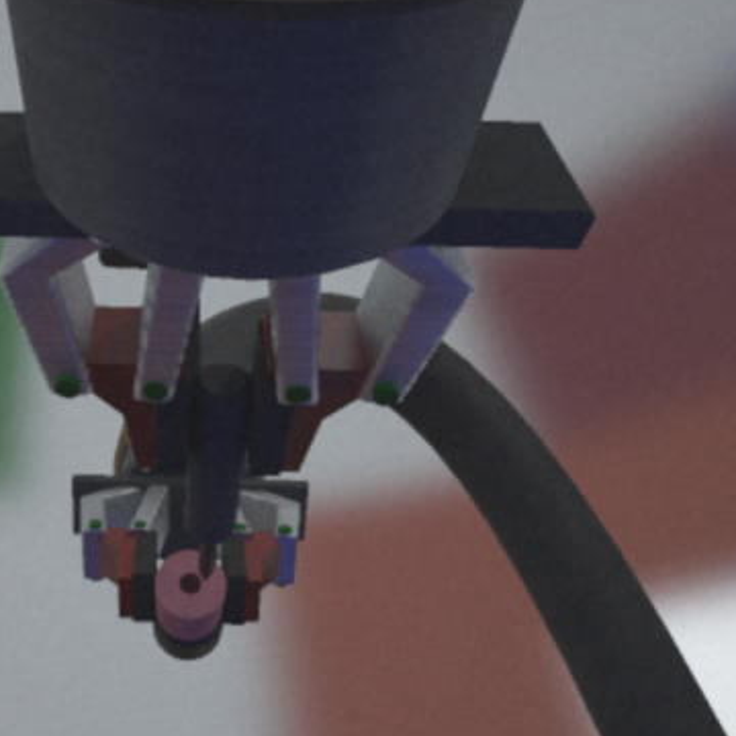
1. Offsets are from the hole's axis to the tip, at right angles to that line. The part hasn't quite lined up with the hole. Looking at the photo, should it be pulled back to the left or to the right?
It should be pulled back to the left.
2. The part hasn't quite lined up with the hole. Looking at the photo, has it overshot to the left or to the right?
It has overshot to the right.
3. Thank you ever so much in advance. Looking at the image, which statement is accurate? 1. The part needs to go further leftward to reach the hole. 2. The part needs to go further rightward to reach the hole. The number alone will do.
1
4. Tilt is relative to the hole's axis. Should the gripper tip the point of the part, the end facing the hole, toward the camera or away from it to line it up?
Away from it
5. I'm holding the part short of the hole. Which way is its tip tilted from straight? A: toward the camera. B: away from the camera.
A
